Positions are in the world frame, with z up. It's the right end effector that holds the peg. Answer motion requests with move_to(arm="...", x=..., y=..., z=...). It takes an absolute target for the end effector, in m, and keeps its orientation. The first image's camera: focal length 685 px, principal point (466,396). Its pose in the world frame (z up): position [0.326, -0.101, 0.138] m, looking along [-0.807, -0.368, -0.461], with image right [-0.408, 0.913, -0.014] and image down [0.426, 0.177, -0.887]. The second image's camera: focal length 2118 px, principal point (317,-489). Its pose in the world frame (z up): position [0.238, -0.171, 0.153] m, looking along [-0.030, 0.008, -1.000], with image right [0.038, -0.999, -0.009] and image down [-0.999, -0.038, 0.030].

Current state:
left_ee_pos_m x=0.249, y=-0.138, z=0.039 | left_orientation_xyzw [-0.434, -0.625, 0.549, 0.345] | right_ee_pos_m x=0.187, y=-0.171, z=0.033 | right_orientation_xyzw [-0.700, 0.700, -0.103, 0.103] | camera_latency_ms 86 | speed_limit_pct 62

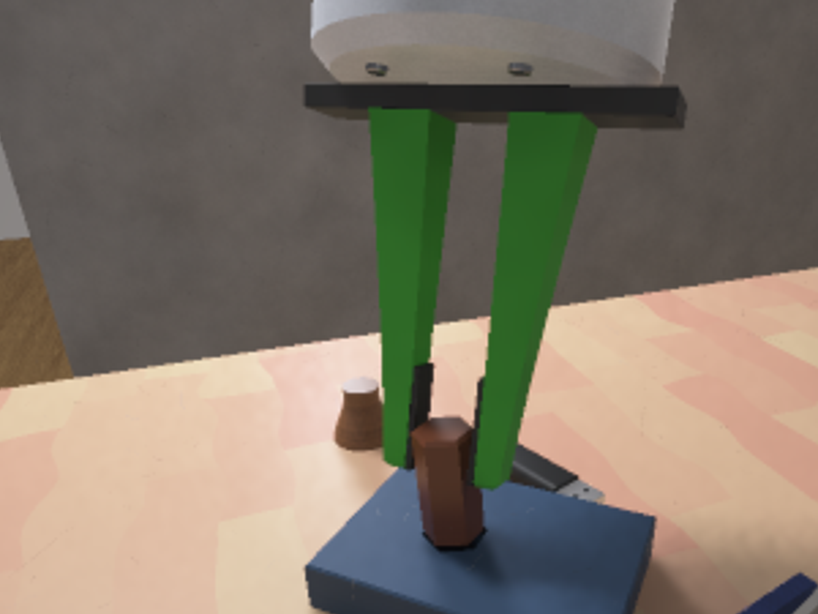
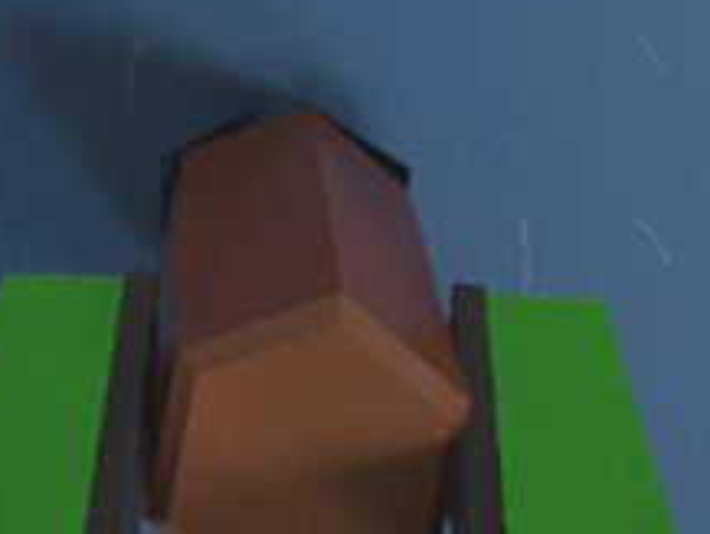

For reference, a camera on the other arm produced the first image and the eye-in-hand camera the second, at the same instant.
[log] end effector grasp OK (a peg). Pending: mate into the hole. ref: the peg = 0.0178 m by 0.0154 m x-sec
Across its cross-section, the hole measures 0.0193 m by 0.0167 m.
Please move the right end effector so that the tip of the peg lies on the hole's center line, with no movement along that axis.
move_to(arm="right", x=0.187, y=-0.171, z=0.033)
